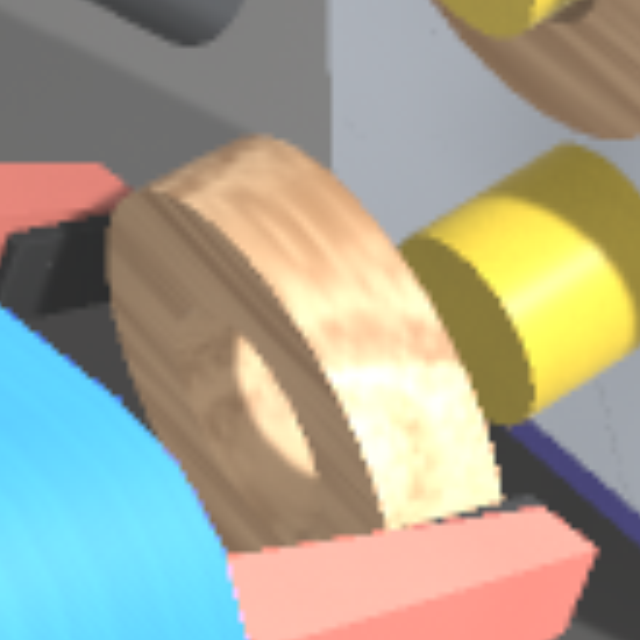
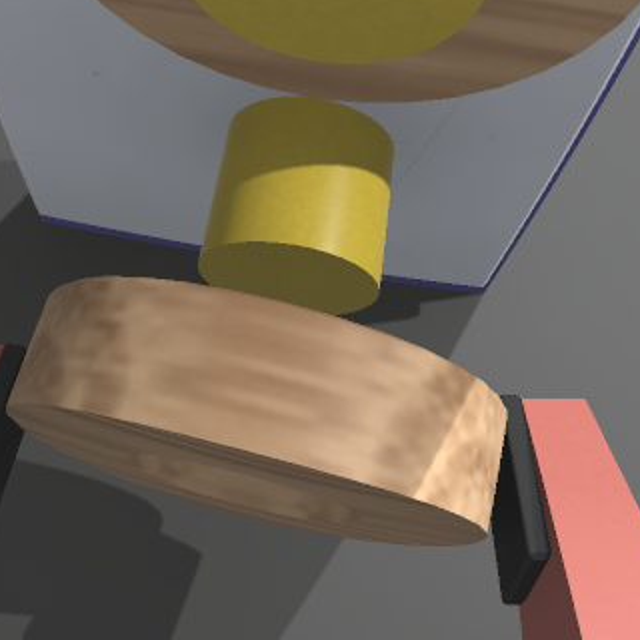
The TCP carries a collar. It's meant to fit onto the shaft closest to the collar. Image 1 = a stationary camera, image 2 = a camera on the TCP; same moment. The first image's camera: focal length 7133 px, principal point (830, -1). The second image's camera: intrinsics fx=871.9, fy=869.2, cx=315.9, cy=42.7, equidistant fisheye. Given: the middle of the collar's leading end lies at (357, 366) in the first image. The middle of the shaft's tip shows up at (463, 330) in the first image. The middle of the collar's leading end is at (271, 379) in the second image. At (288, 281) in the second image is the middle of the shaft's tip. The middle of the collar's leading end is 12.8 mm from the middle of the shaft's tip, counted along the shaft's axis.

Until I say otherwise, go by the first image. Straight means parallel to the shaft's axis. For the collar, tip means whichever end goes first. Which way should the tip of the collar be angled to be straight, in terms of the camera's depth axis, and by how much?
Away from the camera, 4°

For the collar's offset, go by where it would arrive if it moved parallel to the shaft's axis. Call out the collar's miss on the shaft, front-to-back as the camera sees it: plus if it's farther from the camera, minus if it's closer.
-3.6 mm

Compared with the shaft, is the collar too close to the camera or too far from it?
Too close

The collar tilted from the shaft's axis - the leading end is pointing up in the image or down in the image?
down

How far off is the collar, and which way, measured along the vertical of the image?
2.4 mm toward the top
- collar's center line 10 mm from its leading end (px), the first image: (267, 414)
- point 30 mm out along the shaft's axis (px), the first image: (212, 489)
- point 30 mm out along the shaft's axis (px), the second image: (243, 546)
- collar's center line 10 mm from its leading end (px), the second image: (246, 471)
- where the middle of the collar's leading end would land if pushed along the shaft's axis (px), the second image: (290, 267)
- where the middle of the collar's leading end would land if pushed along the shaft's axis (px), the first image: (463, 300)

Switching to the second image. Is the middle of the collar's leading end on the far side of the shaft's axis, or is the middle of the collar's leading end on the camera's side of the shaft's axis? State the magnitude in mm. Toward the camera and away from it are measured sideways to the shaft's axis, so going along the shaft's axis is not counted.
camera's side, 4.3 mm

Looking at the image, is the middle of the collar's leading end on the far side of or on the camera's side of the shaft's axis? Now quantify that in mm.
camera's side, 4.3 mm
